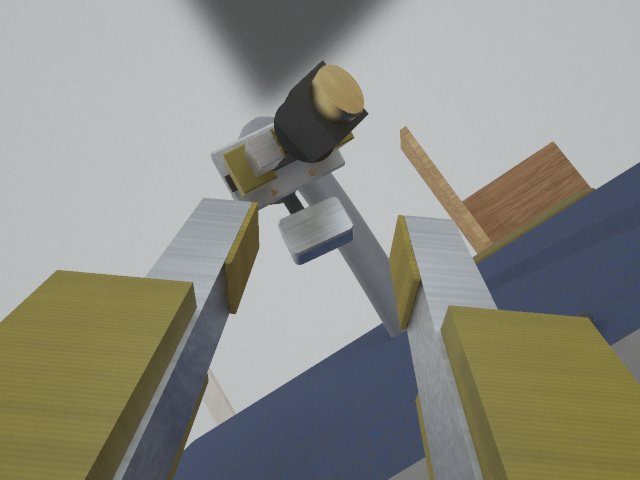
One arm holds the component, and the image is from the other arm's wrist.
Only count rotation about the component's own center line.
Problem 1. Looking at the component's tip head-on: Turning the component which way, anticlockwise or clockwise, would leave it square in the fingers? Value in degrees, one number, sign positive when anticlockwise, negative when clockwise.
-17
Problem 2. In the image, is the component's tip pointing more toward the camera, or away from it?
Toward
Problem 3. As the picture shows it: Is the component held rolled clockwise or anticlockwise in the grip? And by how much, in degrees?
17 deg anticlockwise
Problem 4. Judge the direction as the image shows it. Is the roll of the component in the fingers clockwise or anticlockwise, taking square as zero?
Anticlockwise
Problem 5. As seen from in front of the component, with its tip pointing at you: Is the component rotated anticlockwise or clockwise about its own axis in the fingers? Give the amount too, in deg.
17 deg anticlockwise
